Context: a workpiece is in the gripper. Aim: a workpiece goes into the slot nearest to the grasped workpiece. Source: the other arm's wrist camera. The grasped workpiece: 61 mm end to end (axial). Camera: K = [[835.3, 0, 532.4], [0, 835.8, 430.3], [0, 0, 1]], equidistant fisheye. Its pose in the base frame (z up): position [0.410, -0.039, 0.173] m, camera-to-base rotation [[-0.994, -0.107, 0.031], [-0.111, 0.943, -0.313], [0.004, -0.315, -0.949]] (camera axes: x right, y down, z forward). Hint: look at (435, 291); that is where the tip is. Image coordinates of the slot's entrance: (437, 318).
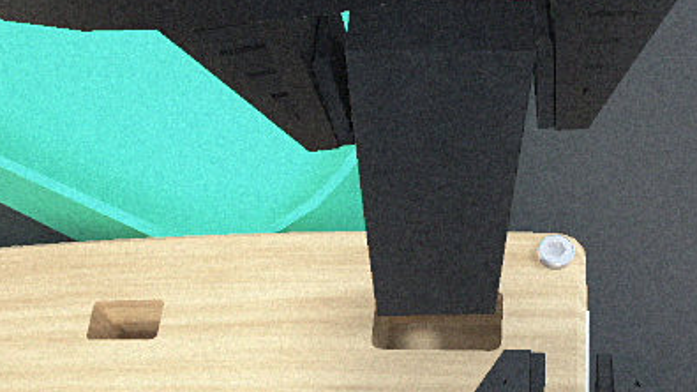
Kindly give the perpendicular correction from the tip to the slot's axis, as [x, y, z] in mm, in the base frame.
[-0.2, 2.6, 0.0]
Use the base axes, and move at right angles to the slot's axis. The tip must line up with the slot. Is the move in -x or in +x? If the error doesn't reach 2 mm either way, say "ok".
ok
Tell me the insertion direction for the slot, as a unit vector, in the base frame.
[0.00, 0.00, -1.00]
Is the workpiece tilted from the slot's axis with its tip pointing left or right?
left
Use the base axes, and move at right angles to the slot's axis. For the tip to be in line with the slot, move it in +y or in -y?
+y
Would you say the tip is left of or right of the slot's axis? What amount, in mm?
right, 0.7 mm
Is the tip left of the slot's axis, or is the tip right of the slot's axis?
right
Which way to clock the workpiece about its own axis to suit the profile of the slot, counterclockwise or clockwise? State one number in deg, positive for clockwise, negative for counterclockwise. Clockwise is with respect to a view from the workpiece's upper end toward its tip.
5
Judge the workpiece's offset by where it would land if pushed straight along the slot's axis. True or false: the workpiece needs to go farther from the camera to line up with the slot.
False
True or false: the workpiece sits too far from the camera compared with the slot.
True
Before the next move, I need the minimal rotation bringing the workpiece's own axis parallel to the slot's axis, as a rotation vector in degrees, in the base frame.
[-1, 6, 0]
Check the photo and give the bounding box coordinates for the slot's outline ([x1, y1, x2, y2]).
[370, 288, 503, 351]
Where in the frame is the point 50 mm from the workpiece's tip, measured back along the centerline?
(439, 90)
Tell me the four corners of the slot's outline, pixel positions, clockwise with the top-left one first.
(377, 288), (503, 289), (501, 351), (370, 349)
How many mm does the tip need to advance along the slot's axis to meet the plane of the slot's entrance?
5.0 mm
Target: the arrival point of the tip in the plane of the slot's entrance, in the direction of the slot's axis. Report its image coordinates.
(438, 305)
